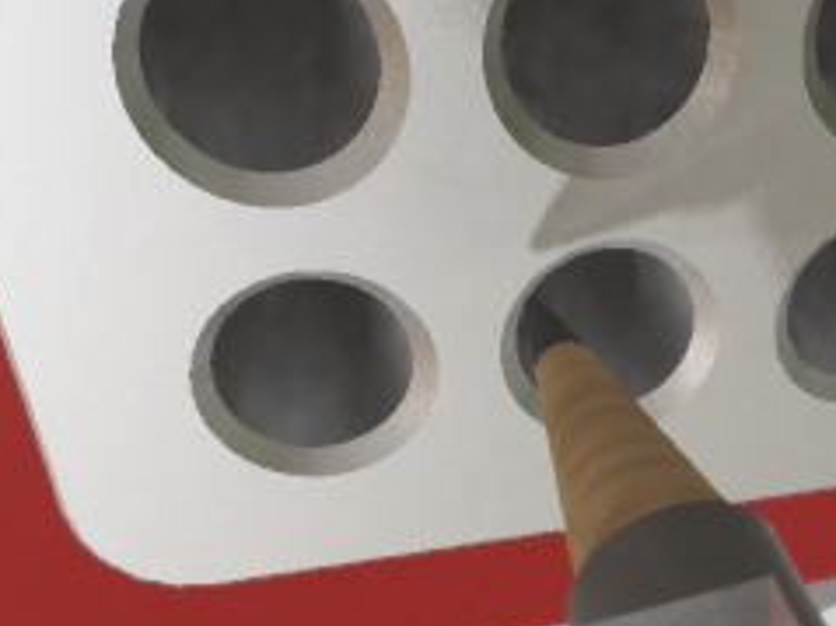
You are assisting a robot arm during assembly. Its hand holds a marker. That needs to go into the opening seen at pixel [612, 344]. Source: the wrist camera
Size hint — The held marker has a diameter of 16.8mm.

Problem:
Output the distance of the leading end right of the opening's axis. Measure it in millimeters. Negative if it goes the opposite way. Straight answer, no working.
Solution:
-4.9

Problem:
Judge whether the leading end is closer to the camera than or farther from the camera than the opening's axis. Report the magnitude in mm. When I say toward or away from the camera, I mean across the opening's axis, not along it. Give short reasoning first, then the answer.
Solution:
Leading end at [532, 304], opening at [612, 344]
Gap along the axis ≈ 5.9 mm
Pushed straight in, it lands at [515, 265]
Its miss has a component of 111.4 px closer to the camera
Scale that way ≈ 9.67 px/mm
Offset = 111.4 / 9.67 = 11.5 mm
Answer: Closer, 11.5 mm

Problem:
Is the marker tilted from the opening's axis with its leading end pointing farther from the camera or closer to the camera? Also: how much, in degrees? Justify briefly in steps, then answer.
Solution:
If it were straight, the marker would be seen about 35° from end-on
It's seen about 38° from end-on
Its tail end leans 38 - 35 = 3° farther from the camera, so its leading end points closer to the camera
Answer: Closer, 3°
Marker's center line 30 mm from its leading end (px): [652, 541]
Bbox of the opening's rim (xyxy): [521, 259, 700, 421]
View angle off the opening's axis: 37°
